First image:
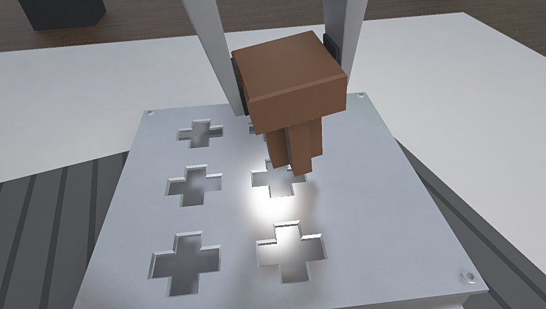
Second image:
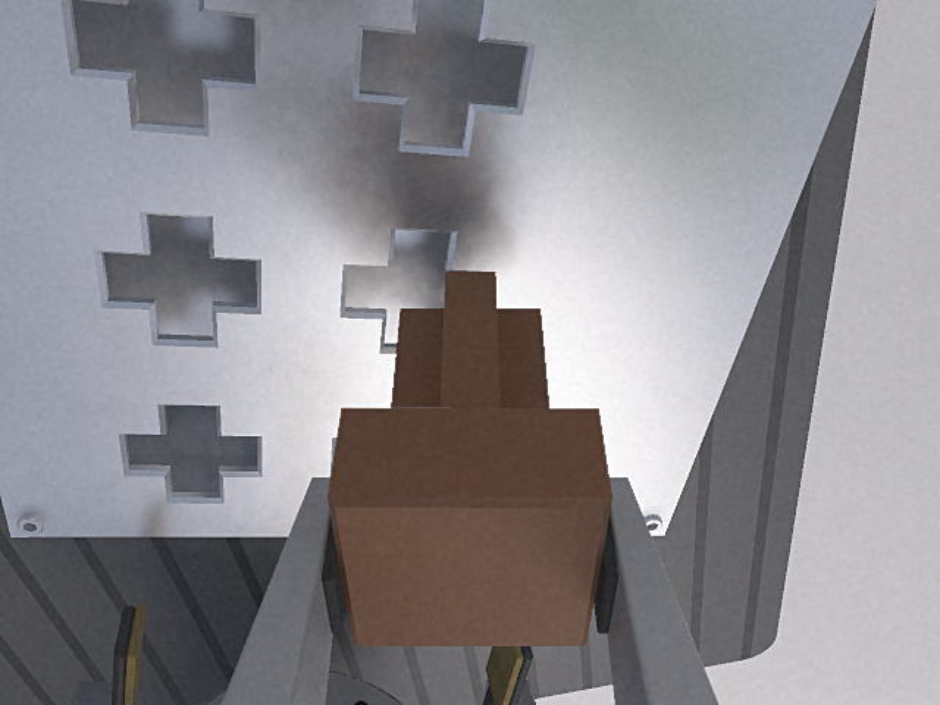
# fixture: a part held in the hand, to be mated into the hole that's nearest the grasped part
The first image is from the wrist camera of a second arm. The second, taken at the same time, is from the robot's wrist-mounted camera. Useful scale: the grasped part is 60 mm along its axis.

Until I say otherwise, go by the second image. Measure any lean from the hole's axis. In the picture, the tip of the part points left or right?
right
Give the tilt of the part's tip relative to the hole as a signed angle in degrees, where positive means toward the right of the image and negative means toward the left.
+8°
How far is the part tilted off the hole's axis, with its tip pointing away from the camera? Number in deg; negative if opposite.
-4
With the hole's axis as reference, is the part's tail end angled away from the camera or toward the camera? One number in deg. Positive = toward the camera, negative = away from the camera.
-4
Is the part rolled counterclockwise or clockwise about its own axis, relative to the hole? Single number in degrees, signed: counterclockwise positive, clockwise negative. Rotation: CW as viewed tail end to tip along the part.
+8
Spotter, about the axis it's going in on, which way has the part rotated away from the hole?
Counterclockwise
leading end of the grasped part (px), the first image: x=295, y=157
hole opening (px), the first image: x=278, y=175
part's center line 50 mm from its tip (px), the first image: x=286, y=80
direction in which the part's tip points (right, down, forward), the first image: [0.13, 0.66, 0.74]
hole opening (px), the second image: x=416, y=295
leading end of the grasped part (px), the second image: x=470, y=322
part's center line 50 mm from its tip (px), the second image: x=470, y=530
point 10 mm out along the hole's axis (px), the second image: x=420, y=322
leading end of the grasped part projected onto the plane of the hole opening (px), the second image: x=463, y=290
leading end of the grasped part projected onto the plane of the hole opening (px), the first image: x=295, y=172
